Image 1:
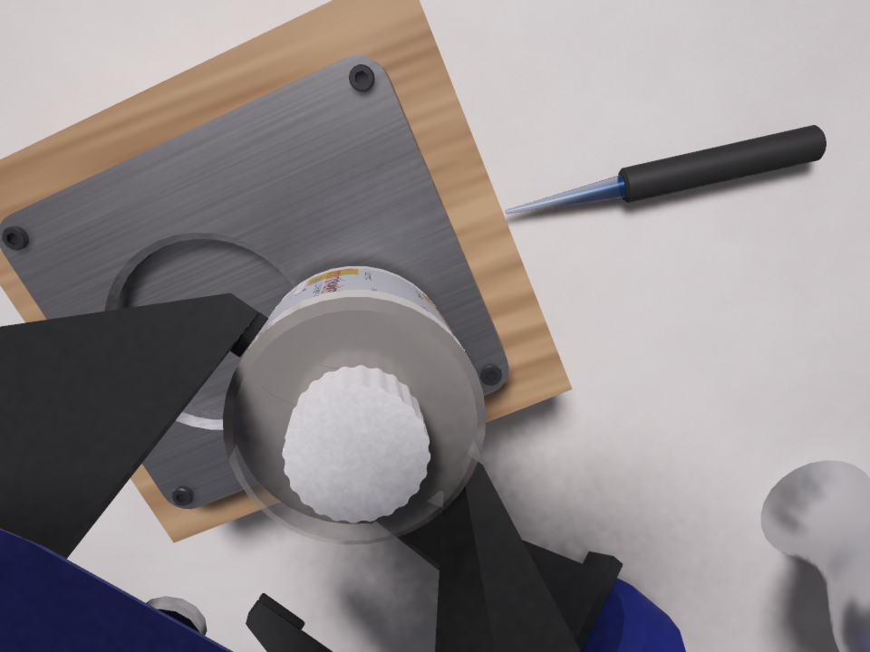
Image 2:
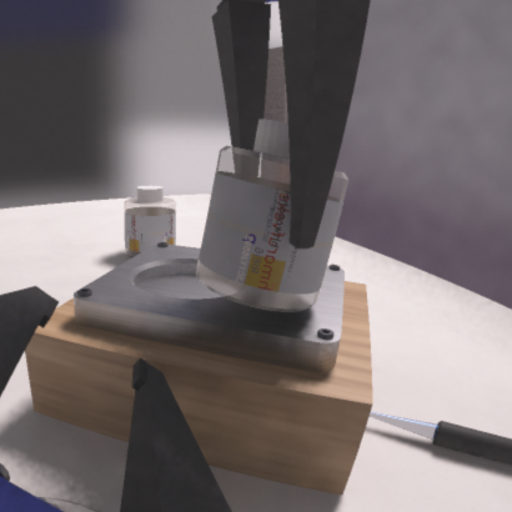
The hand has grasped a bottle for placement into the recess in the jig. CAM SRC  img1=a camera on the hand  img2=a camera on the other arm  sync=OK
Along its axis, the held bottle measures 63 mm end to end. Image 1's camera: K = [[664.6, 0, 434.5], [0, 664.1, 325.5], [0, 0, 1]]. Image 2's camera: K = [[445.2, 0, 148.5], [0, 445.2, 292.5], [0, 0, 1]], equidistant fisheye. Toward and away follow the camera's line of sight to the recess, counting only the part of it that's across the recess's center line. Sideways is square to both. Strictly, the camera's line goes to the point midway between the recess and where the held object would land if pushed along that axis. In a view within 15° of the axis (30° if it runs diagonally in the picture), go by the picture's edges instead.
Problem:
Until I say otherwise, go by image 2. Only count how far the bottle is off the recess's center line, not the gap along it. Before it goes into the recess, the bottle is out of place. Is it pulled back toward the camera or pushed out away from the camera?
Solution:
Pulled back

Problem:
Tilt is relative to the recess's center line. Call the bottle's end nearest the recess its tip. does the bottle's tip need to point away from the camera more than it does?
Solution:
yes

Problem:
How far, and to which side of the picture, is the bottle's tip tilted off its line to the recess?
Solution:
9° to the left

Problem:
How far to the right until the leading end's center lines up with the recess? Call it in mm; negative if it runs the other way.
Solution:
-27.9
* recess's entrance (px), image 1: [211, 336]
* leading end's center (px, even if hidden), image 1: [357, 358]
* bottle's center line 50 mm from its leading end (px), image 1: [357, 427]
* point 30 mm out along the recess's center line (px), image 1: [169, 383]
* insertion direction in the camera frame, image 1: [-0.02, -0.33, 0.94]
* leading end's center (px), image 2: [255, 288]
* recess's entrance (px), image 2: [189, 276]
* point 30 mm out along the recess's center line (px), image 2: [191, 210]
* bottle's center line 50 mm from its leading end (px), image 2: [284, 161]
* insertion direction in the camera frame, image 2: [0.00, 0.93, 0.36]
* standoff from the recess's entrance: 5.8 mm
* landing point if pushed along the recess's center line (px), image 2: [254, 302]
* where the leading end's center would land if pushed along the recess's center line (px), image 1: [359, 350]
